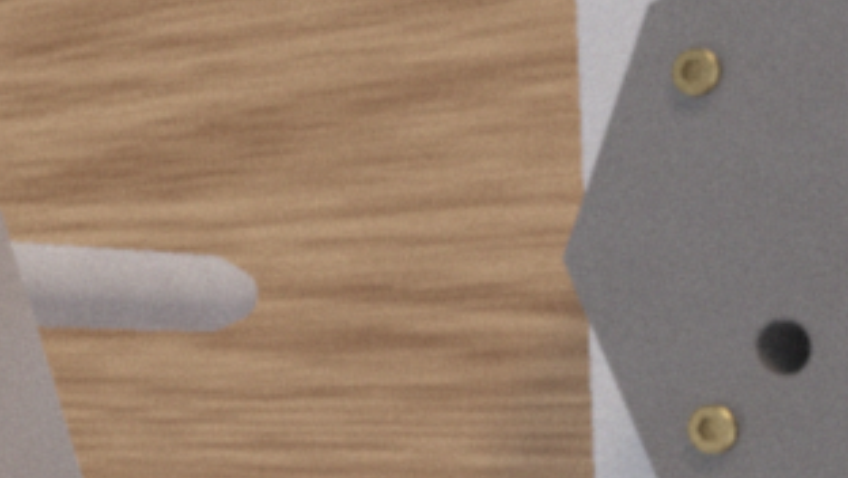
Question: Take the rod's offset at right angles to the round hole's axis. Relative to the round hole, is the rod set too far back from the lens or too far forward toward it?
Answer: Too far back from the lens, 1 mm.
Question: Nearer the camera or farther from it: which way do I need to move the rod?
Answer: Nearer the camera.
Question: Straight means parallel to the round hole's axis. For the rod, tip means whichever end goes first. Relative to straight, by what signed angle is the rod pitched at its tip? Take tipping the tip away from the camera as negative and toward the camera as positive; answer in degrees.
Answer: +3°
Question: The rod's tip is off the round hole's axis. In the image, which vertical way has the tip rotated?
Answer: Up
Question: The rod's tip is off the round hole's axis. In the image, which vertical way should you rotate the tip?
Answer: Down
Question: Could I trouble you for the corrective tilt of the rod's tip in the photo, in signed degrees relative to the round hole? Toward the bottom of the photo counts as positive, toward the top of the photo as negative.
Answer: +2°
